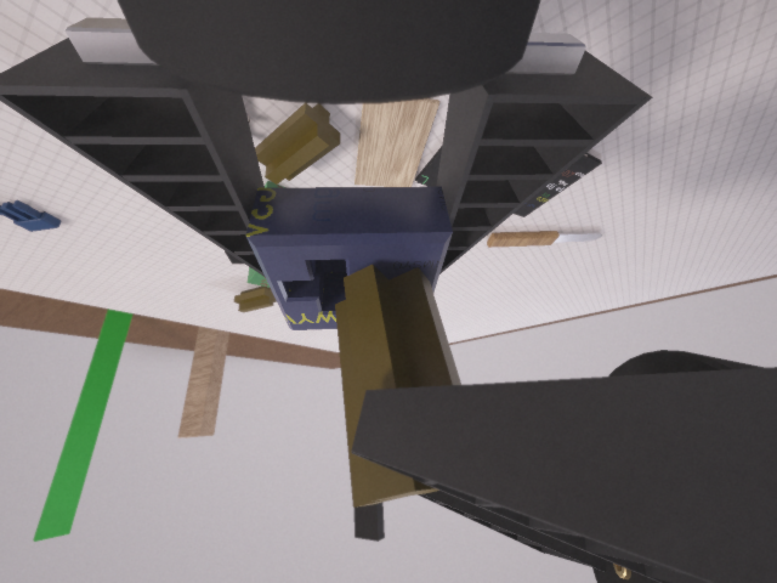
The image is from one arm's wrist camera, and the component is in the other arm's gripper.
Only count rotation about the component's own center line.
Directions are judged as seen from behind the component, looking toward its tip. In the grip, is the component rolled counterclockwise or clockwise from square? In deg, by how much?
counterclockwise, 29.8 degrees

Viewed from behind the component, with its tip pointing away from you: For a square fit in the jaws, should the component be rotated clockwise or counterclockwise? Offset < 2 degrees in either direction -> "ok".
clockwise

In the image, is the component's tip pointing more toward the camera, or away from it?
away
